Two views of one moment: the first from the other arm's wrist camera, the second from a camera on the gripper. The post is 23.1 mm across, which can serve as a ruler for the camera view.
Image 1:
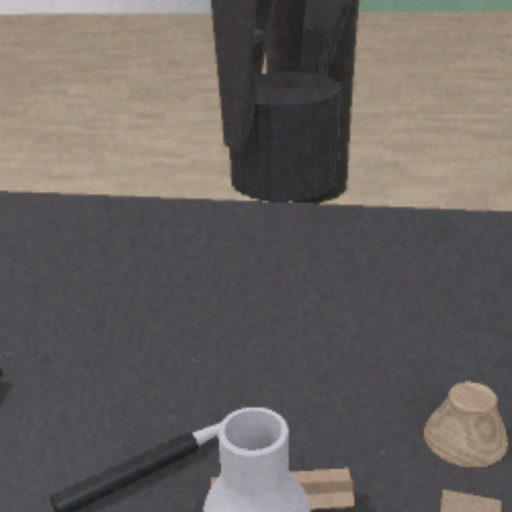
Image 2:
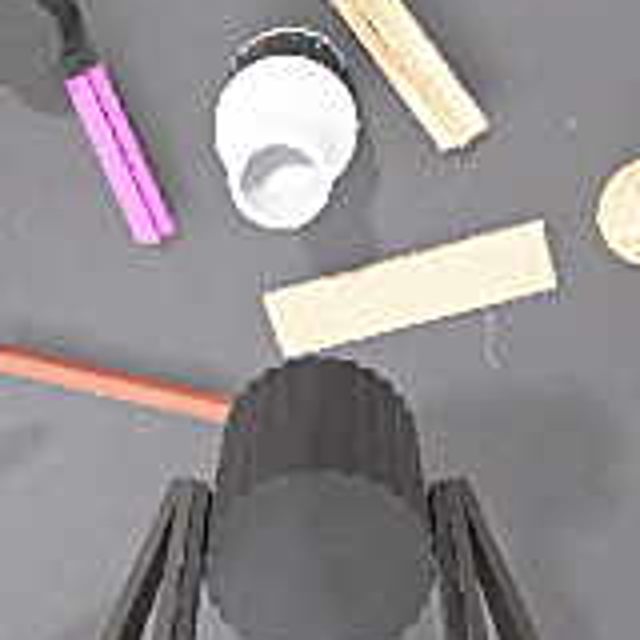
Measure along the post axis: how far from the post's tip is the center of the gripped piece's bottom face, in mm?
85.3 mm

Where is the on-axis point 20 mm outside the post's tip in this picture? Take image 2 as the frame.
(276,216)

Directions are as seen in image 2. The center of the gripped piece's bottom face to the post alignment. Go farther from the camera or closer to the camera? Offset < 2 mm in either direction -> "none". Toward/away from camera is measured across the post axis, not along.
Closer

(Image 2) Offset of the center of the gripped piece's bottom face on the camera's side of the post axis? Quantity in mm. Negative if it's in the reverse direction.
-6.6

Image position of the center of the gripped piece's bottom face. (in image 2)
(319,442)

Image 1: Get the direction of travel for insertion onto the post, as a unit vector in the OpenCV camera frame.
[0.04, 0.82, 0.57]

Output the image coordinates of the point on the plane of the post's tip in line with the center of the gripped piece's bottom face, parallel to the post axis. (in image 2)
(319,210)

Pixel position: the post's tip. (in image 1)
(253,429)

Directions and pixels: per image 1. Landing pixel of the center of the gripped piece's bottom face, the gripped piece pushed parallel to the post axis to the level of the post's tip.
(286,420)

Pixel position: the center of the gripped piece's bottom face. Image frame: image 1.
(284,179)

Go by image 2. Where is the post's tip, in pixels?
(280,182)

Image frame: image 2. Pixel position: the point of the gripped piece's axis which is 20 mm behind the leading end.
(319,544)

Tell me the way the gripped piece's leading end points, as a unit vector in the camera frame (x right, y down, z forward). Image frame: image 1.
[0.04, 0.82, 0.57]

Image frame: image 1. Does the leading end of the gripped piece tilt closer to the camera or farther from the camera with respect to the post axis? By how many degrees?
0 degrees
